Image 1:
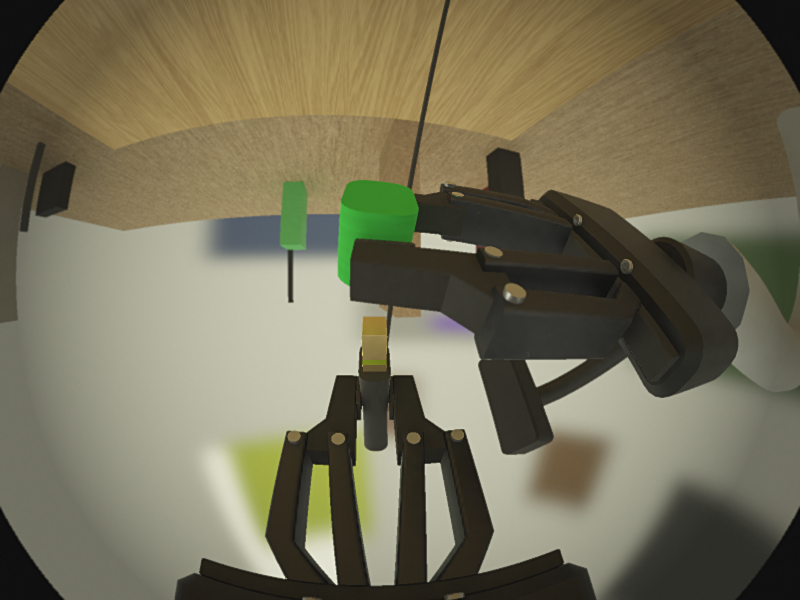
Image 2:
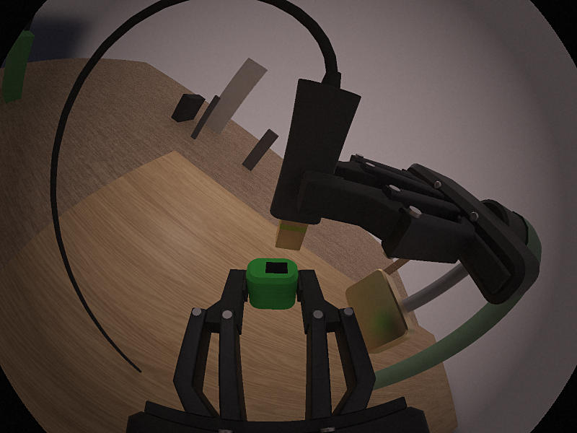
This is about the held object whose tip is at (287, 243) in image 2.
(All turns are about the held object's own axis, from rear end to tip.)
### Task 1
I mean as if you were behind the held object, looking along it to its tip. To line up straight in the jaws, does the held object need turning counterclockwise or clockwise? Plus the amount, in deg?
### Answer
0.0 degrees
